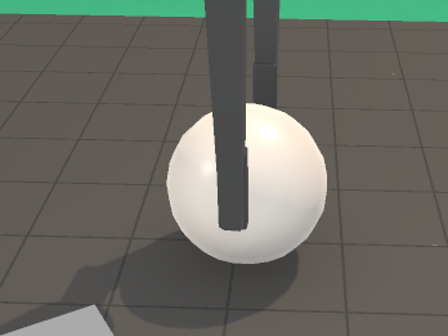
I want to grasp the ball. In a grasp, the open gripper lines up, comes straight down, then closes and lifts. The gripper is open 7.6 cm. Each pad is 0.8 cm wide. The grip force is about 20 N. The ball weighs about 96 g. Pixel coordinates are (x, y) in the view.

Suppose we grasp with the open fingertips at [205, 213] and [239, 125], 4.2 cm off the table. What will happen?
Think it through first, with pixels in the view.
Way in: clear.
The fingers overlap it by 2.4 cm from their tips.
Width at the pads: 6.3 cm
Once gripped, the pads press on it about 15° from head-on.
Weight: about 96 g
Center of mass: [247, 184], 1.0 cm horizontally from the middle of where it's gripped
The pads can hold that.
Answer: It's held firmly, and lifts cleanly.
